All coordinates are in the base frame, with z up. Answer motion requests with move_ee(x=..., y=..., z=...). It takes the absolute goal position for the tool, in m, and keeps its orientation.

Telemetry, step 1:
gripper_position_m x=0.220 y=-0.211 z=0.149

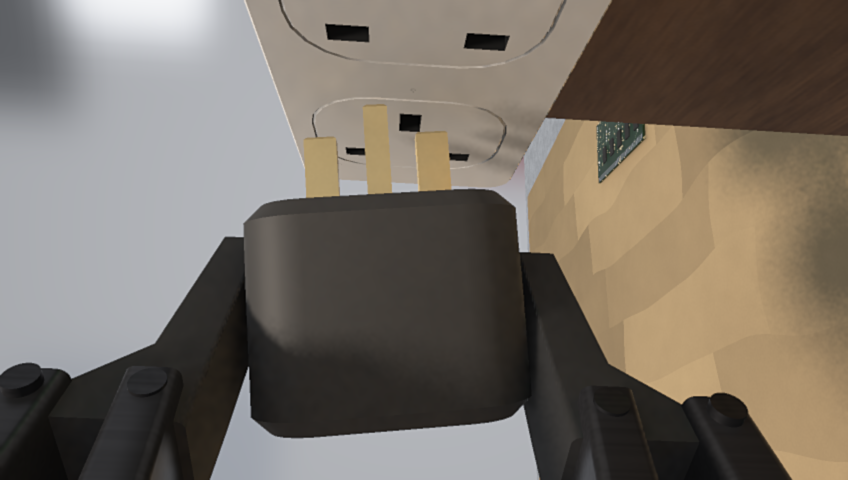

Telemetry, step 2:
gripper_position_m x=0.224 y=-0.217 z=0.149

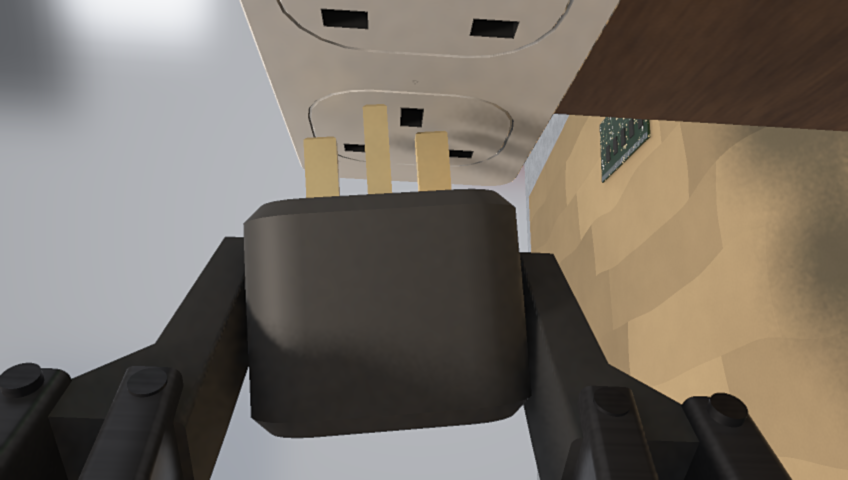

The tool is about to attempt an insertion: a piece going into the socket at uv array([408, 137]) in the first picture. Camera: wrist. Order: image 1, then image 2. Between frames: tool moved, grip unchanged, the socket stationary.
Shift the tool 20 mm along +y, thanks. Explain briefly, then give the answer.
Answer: Now at x=0.224 y=-0.217 z=0.149
Move by x=0.000 y=0.020 z=0.000
x: 0.224 + 0.000 = 0.224
y: -0.217 + 0.020 = -0.197
z: 0.149 + 0.000 = 0.149
Final answer: move_ee(x=0.224, y=-0.197, z=0.149)
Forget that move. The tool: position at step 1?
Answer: x=0.220 y=-0.211 z=0.149
